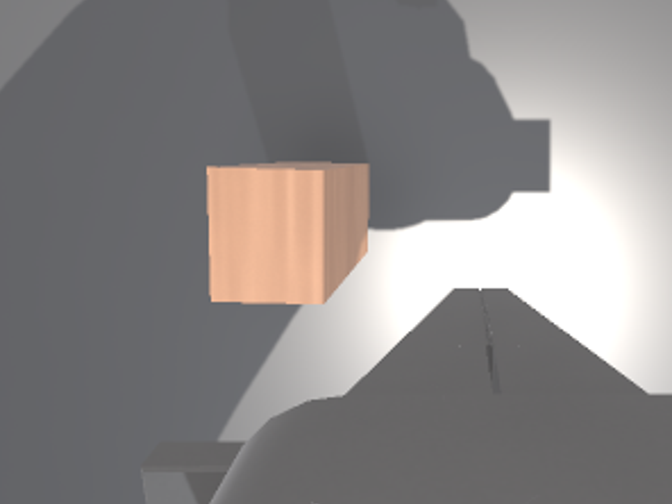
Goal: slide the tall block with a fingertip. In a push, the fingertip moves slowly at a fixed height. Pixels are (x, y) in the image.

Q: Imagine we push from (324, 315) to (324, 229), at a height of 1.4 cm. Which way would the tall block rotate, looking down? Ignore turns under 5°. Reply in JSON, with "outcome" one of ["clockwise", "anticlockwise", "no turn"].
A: {"outcome": "no turn"}
